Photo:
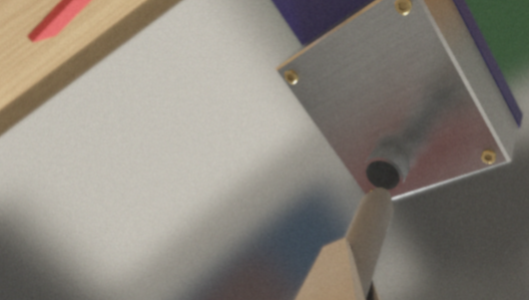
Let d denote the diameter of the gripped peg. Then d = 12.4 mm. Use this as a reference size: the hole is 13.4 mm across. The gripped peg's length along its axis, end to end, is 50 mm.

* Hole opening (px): (382, 175)
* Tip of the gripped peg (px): (381, 195)
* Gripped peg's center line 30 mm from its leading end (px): (361, 248)
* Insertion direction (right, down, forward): [0.37, -0.61, 0.71]
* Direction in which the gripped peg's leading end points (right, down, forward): [0.26, -0.55, 0.79]
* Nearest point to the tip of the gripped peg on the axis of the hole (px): (375, 188)
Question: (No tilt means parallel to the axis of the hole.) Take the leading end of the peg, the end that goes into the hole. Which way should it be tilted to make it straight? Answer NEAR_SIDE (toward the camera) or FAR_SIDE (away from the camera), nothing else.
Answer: NEAR_SIDE
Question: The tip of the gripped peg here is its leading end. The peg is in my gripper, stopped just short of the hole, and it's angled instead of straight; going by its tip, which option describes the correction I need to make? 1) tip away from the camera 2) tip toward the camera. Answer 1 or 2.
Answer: 2
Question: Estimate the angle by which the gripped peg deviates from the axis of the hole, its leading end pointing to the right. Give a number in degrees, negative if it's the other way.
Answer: -4
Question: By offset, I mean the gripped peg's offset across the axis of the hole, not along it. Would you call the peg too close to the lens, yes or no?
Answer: No
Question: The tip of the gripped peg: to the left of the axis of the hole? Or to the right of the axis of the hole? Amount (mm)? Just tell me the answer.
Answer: Right, 3.1 mm
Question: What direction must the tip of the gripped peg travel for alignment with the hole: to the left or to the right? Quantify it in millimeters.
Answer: Left, 3.1 mm
